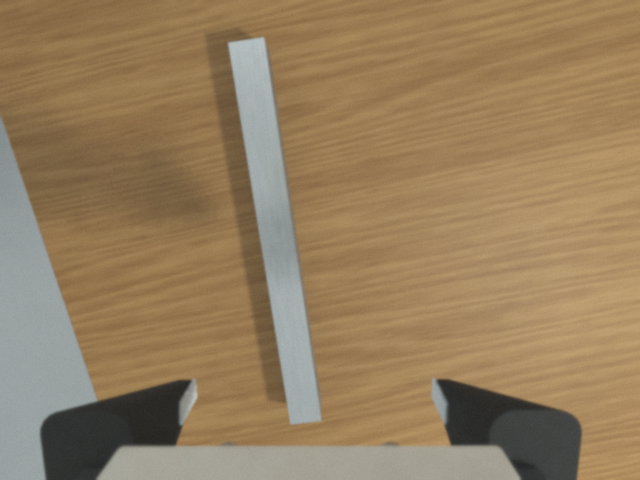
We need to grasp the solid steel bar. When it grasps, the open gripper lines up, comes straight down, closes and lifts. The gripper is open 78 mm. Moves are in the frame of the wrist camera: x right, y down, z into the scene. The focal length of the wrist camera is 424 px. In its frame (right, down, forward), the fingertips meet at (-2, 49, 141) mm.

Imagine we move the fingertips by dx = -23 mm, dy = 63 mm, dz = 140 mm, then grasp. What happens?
It swings in the fingers, since they grip too far from its center of mass.

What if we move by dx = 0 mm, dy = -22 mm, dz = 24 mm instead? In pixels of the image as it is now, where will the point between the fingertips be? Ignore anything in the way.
(314, 308)

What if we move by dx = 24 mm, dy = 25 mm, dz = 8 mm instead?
(381, 452)

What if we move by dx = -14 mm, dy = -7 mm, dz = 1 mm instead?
(271, 364)

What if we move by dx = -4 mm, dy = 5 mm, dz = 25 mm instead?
(305, 378)
